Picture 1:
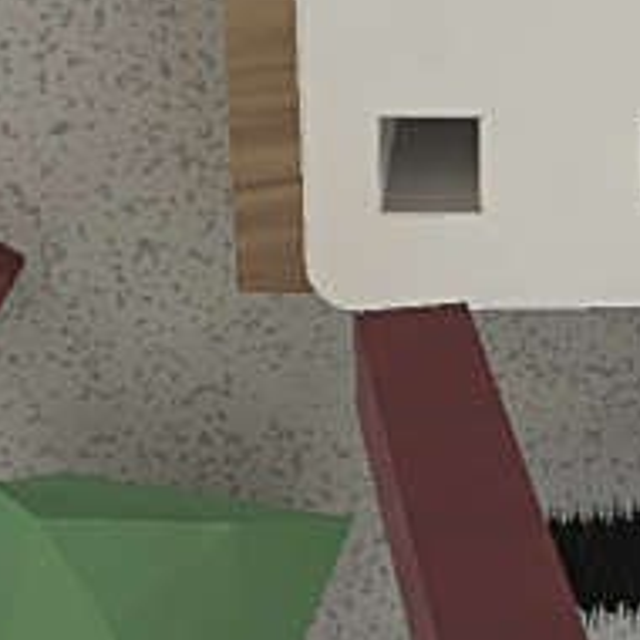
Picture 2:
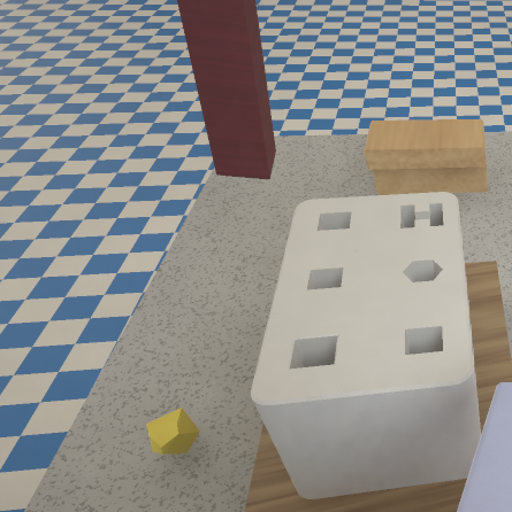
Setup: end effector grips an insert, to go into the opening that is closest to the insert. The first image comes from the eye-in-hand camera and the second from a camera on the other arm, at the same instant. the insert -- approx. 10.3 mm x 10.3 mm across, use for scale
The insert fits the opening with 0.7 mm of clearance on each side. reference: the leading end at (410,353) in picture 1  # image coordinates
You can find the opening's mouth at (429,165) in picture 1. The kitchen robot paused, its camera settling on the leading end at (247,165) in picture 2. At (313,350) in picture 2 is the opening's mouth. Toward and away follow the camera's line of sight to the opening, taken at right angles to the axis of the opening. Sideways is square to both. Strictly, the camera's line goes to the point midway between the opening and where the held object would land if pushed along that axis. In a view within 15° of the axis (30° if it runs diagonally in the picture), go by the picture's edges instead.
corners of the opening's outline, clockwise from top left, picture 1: (377,117), (479,116), (480,212), (380,213)
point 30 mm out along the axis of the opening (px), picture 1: (420,249)
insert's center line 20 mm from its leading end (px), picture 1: (444,468)
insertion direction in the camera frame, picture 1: [-0.05, -0.27, 0.96]
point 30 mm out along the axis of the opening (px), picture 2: (284,267)
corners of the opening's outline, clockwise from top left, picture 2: (294,338), (337,334), (333,363), (289,367)
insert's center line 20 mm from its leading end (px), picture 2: (232,81)
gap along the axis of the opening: 58.5 mm
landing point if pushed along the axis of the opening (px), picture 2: (313,351)
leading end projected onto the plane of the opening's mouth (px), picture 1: (429,167)
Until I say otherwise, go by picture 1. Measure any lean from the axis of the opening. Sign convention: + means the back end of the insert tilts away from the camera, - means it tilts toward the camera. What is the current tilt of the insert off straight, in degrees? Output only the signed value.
+6
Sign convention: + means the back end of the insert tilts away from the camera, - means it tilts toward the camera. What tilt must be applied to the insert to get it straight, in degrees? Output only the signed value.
-6
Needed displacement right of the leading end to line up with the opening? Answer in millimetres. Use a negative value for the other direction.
0.0
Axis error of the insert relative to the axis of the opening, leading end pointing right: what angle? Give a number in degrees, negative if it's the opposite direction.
-11
